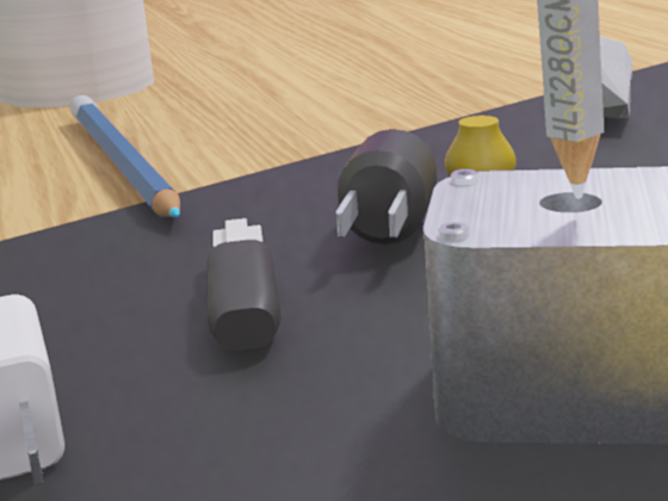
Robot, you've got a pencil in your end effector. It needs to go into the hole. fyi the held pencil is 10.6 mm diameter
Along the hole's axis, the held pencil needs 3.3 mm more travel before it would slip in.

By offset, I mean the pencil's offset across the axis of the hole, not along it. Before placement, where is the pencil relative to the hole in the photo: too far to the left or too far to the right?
It's too far to the right.

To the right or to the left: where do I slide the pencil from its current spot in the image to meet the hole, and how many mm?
To the left, 1.4 mm

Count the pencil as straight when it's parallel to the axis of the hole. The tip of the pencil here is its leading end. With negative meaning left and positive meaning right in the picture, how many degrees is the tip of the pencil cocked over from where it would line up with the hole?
2°

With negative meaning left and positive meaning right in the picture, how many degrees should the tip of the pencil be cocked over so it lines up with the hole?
-2°

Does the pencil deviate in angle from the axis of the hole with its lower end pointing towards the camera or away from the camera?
Away

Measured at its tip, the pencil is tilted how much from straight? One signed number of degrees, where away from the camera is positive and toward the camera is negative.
+14°

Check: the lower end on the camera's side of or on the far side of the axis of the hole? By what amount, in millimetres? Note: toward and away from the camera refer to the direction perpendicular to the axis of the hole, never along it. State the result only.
6.4 mm to the camera's side

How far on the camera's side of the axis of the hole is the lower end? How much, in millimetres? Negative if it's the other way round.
6.4

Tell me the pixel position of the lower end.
x=578, y=196

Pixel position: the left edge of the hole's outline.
x=538, y=202

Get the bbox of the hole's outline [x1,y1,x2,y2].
[539, 191, 602, 213]

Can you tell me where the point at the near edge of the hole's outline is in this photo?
x=570, y=213

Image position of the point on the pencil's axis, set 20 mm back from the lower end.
x=572, y=94

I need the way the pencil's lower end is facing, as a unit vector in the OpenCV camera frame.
[0.14, 0.82, 0.55]

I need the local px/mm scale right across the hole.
5.7

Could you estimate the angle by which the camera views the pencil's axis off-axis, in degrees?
56

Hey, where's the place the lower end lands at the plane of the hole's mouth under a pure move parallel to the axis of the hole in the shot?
x=578, y=214

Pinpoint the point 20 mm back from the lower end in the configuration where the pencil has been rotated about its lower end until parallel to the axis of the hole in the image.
x=577, y=83

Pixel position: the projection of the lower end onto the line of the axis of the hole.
x=570, y=184

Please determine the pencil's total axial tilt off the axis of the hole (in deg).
14
